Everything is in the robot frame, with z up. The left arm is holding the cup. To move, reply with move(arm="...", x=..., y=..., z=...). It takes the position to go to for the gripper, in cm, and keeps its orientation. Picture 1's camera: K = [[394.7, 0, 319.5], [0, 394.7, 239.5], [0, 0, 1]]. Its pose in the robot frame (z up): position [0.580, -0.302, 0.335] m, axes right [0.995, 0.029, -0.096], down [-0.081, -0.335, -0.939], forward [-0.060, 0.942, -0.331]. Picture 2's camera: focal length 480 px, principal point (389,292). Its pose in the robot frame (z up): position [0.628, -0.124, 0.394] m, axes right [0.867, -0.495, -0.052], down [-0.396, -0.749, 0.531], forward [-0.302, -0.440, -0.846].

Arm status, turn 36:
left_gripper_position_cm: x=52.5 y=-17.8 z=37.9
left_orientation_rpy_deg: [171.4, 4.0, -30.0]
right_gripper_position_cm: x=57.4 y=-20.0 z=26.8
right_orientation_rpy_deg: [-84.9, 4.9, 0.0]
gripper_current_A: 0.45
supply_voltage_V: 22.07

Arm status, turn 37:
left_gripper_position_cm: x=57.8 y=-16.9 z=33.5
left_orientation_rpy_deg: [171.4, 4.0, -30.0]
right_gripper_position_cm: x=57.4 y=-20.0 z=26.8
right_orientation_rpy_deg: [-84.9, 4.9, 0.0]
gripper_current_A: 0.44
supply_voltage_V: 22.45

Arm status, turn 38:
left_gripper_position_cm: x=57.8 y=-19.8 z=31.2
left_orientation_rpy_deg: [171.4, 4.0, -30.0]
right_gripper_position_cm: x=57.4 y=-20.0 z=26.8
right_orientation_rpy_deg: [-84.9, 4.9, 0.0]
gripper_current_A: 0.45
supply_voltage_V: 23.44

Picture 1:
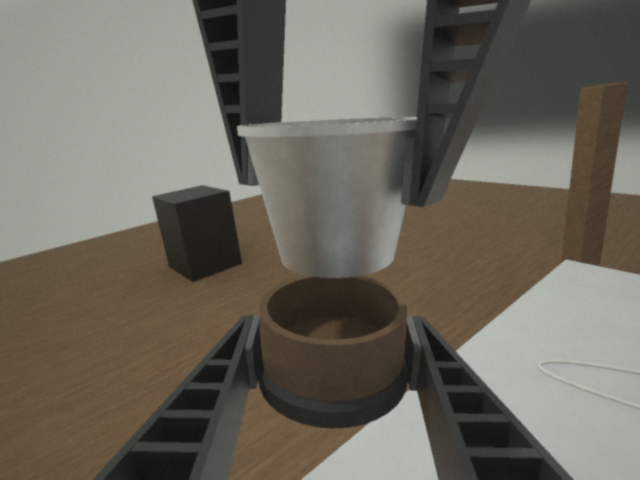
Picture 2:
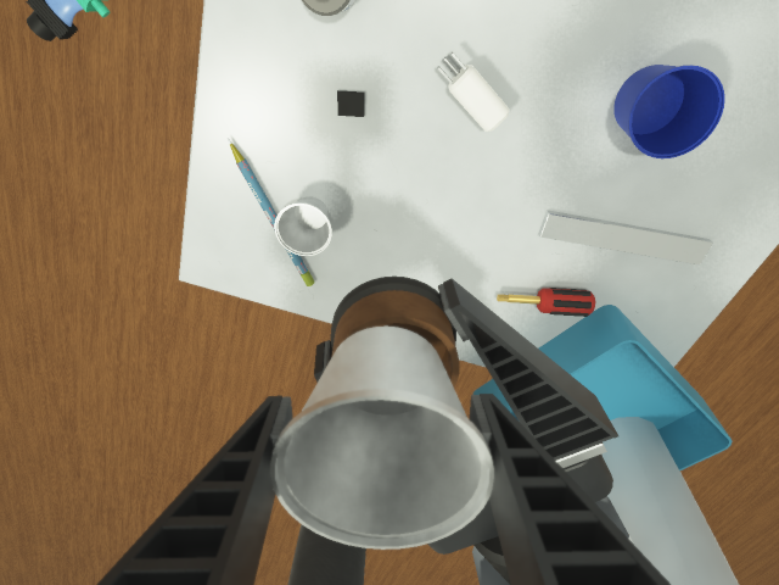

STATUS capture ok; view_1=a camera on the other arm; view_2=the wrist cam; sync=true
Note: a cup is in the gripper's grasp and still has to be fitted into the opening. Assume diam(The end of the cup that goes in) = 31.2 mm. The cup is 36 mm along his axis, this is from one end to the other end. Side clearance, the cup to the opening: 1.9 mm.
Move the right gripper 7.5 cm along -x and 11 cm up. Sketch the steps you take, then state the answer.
Now at x=57.4 y=-20.0 z=26.8
Move by x=-7.5 y=0.0 z=11.0
x: 57.4 - 7.5 = 49.9
y: -20.0 + 0.0 = -20.0
z: 26.8 + 11.0 = 37.8
=> move(arm="right", x=49.9, y=-20.0, z=37.8)
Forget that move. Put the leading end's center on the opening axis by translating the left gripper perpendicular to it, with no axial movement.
move(arm="left", x=57.7, y=-20.6, z=31.2)
